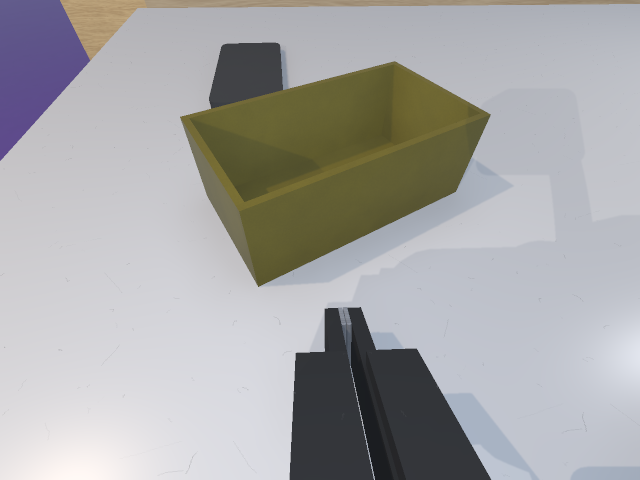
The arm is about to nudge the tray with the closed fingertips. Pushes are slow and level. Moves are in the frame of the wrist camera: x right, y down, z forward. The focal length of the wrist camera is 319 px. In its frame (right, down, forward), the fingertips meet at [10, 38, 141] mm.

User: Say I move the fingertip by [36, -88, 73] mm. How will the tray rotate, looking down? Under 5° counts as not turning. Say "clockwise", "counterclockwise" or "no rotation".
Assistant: counterclockwise
